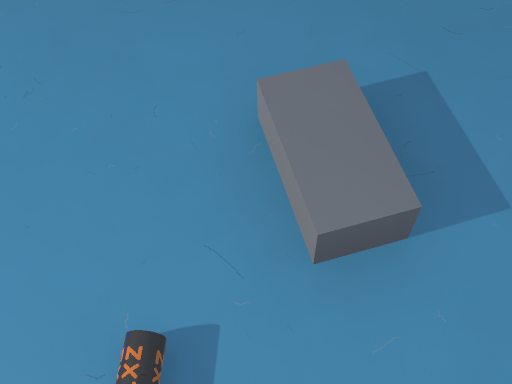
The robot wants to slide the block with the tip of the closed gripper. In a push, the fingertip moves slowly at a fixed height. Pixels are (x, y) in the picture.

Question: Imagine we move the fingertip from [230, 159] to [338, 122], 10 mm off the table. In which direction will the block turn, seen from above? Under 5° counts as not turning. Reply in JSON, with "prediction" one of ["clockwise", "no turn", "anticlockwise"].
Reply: {"prediction": "clockwise"}
